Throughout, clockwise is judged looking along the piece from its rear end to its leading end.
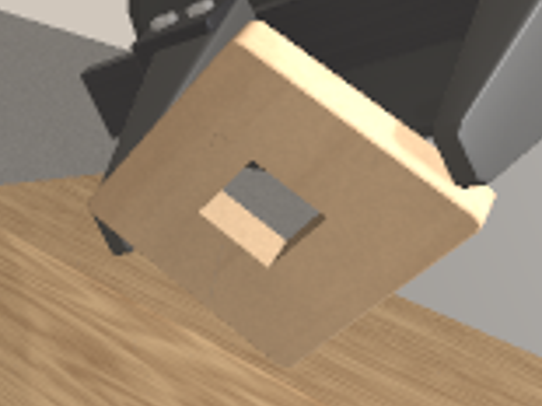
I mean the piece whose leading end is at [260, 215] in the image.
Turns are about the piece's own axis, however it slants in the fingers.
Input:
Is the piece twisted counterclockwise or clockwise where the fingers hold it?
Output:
clockwise
